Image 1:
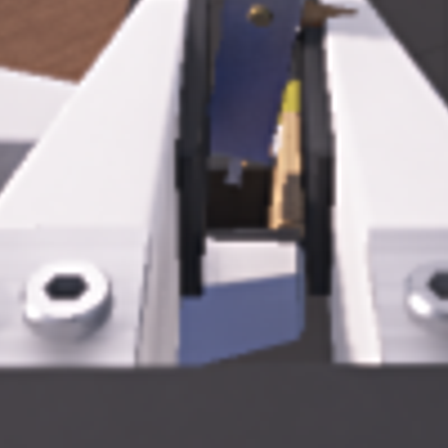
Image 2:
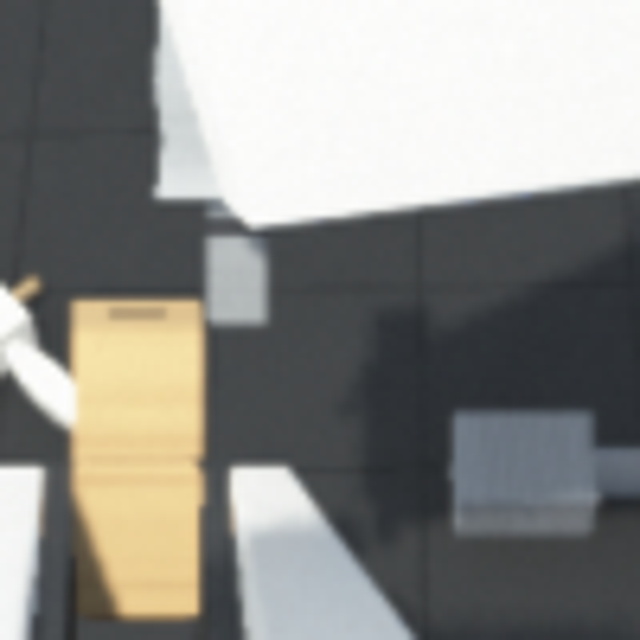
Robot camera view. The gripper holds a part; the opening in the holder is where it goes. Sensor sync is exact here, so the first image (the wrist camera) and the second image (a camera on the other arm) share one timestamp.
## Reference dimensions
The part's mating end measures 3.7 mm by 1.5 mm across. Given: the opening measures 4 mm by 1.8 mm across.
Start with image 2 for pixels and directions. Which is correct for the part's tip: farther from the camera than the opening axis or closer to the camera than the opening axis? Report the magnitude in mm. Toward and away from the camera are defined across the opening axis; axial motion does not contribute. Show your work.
Image 2: tip at (238, 319), opening at (137, 314)
Image 1: tip at (235, 171), opening at (312, 142)
Let g be the gap along the axis, d the offset away from image 2's camera, and s the offset to the right in image 2
s ≈ 7.1 mm
In image 2 it looks -0.3 mm out along the axis: 0.95 g + 0.31 d - 0.01 s = -0.3
In image 1 it looks -8.5 mm across the axis (right is positive): 0.99 d + 0.12 s = -8.5
Solving: g = 2.8 mm, d = -9.4 mm
Answer: 9.4 mm closer

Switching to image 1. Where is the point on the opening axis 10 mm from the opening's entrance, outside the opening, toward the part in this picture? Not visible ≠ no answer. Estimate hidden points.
(319, 91)

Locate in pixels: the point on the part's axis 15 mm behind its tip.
(250, 88)

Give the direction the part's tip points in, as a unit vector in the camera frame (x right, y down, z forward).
[-0.13, 0.72, 0.68]

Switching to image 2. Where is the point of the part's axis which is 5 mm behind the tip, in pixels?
(238, 246)

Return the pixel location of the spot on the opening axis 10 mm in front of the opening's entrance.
(137, 178)

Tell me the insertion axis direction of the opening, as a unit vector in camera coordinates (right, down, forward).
[0.00, 0.91, 0.42]

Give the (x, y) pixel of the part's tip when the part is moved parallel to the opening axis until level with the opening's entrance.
(237, 359)

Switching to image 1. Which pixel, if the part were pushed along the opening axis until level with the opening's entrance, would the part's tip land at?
(234, 185)
